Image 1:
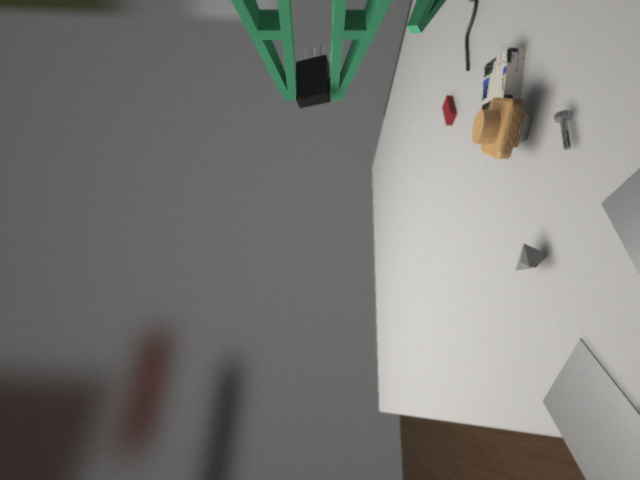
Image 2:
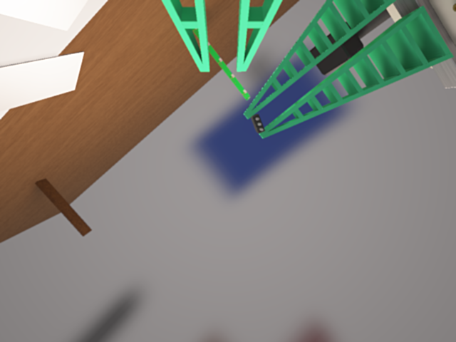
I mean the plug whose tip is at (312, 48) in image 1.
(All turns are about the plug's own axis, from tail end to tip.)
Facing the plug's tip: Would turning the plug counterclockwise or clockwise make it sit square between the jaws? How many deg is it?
counterclockwise, 16 degrees
